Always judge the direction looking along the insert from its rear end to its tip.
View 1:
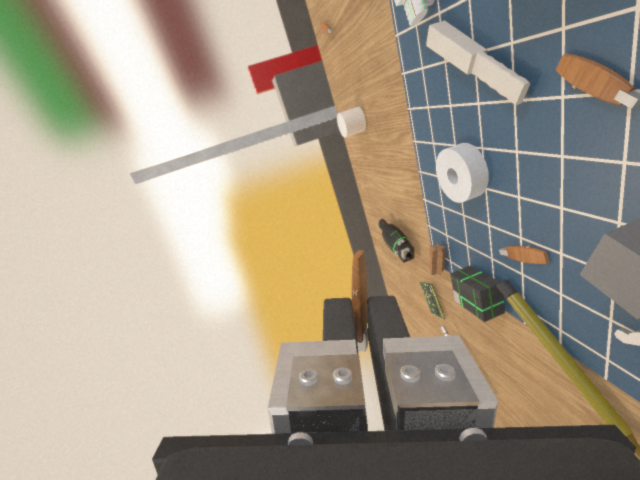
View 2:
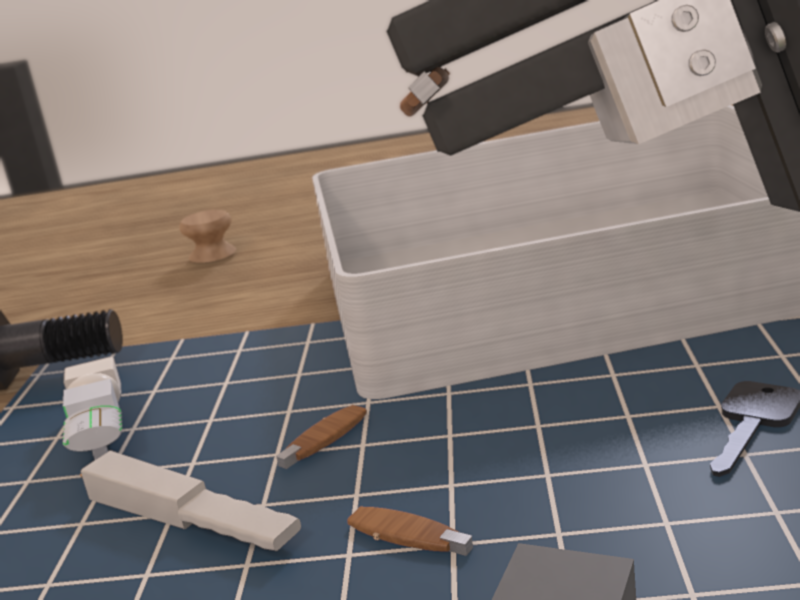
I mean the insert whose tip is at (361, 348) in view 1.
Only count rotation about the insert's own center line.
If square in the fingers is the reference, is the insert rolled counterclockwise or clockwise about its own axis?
clockwise

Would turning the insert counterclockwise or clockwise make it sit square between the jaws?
counterclockwise

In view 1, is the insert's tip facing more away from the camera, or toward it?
away
